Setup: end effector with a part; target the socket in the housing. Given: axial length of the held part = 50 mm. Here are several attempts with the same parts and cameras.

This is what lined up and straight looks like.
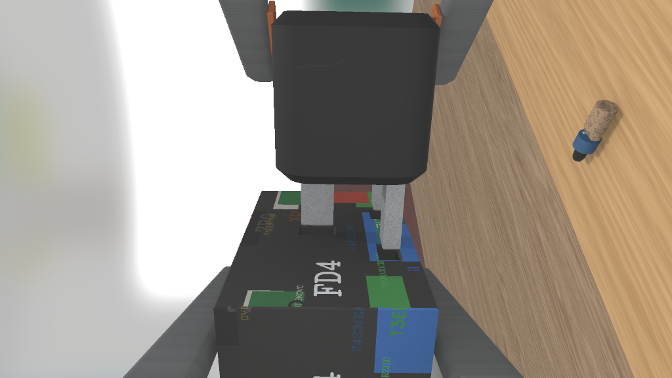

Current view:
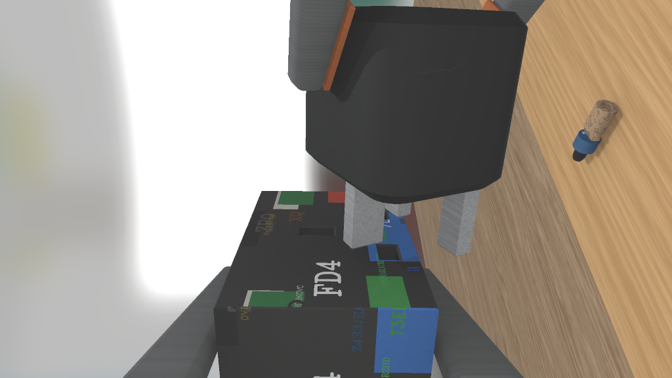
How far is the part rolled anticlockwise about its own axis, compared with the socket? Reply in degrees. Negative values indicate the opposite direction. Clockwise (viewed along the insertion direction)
26

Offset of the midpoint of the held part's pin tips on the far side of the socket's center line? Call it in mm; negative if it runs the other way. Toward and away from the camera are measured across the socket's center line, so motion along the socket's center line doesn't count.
-7.8

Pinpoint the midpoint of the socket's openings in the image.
(346, 230)

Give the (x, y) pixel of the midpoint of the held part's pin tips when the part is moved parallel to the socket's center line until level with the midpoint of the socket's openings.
(389, 247)

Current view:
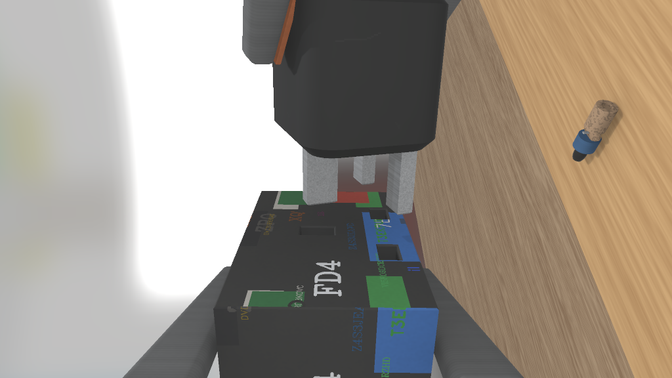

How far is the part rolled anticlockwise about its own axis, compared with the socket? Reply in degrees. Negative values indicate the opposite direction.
19

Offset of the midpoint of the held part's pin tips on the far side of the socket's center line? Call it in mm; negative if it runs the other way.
5.9

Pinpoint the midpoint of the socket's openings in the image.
(346, 230)

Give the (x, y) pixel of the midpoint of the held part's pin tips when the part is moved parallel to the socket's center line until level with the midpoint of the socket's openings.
(346, 221)

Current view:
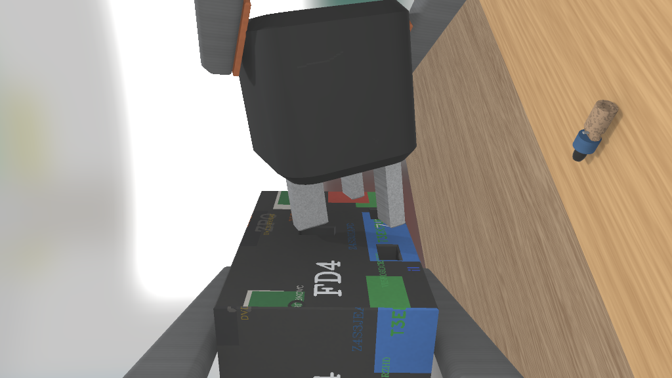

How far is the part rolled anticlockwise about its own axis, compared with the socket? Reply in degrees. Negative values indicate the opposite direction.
22

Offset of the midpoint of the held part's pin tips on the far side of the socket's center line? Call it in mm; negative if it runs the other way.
1.9

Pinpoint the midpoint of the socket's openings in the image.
(346, 230)

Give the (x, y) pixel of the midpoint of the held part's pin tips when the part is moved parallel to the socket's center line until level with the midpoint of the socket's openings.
(338, 227)

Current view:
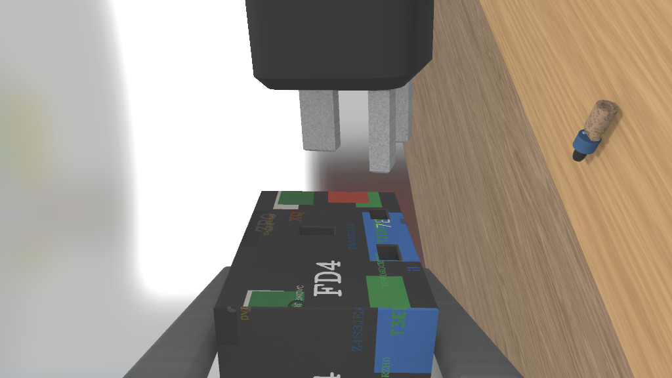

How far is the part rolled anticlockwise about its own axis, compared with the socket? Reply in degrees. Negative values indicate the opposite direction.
-19

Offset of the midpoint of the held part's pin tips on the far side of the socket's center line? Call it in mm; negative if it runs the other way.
-3.3

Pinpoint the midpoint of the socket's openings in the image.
(346, 230)

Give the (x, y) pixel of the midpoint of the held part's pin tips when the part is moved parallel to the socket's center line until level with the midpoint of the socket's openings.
(349, 236)

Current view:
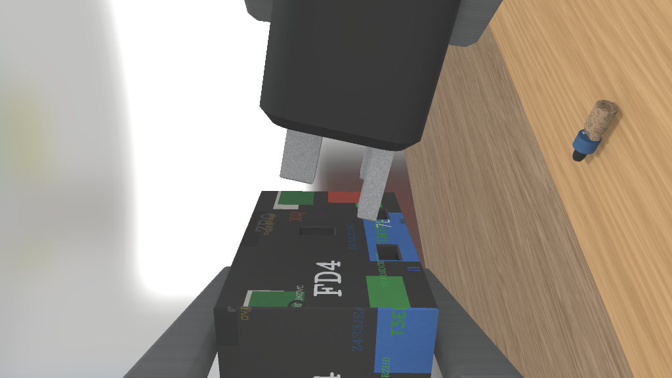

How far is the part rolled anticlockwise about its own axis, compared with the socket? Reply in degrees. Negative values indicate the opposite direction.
-5

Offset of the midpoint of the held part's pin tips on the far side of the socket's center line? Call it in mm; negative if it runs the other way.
-3.5

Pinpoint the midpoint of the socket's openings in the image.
(346, 230)

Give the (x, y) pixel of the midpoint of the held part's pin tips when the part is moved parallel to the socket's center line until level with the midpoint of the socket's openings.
(327, 236)

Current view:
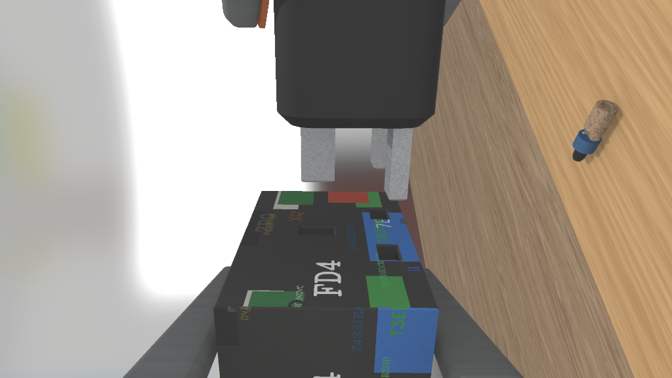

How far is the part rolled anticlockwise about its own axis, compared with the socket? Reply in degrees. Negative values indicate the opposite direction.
3

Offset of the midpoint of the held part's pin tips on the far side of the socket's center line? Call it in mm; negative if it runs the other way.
0.0

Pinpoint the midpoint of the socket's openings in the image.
(346, 230)

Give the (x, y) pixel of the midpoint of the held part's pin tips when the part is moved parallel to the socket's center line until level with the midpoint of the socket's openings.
(346, 230)
